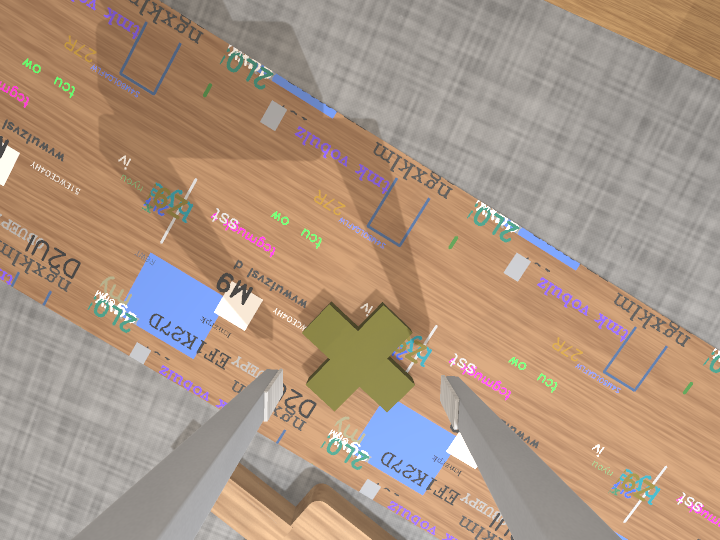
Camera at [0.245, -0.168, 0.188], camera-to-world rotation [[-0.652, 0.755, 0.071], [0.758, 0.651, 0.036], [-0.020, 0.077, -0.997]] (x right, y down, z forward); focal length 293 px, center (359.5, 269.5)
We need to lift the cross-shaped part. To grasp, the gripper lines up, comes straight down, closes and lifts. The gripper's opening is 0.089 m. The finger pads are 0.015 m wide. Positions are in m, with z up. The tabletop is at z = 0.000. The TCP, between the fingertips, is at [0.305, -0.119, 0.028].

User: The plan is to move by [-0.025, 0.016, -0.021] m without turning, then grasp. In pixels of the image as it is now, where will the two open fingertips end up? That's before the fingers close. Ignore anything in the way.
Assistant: [336, 353] and [477, 358]

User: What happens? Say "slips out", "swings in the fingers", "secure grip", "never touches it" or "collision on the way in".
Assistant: collision on the way in

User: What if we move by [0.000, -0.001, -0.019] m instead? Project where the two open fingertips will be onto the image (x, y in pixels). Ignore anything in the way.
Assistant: [290, 366] and [431, 372]

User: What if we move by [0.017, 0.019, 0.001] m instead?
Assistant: [288, 425] and [444, 432]
